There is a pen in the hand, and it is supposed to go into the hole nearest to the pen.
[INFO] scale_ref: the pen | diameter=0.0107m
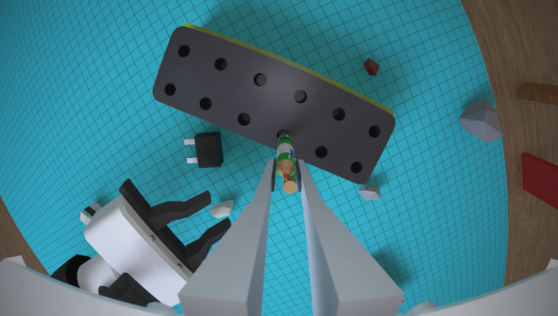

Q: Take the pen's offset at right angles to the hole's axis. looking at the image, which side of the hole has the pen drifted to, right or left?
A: right
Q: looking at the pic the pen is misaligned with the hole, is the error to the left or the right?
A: to the right
